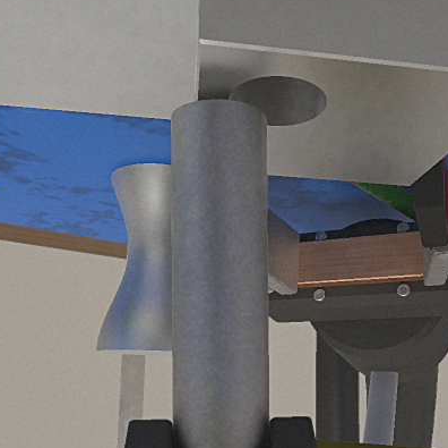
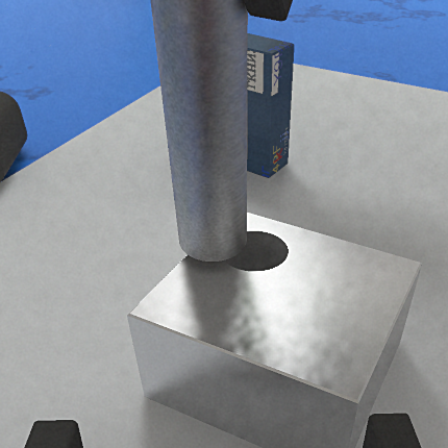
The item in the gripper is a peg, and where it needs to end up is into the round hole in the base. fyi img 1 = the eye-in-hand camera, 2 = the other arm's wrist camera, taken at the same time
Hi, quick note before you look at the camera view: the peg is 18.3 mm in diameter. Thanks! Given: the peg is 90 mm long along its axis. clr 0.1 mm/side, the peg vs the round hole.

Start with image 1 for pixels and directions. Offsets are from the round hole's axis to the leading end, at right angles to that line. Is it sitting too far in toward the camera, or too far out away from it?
Too far out away from it
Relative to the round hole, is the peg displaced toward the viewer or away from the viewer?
Away from the viewer
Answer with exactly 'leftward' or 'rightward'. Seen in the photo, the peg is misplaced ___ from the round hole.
leftward
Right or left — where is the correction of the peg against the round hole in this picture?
Right
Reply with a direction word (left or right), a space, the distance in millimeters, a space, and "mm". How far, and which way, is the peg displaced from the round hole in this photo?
left 11 mm
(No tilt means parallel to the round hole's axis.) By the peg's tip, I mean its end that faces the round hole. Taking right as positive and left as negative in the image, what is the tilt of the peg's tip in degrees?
-2°
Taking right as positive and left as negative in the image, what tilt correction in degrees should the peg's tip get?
2°
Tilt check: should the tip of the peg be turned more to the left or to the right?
right
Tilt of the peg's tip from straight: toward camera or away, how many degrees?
Toward, 4°
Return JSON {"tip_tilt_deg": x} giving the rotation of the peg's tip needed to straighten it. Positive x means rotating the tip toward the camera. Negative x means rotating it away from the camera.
{"tip_tilt_deg": -4}
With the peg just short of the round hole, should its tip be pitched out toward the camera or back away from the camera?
Back away from the camera
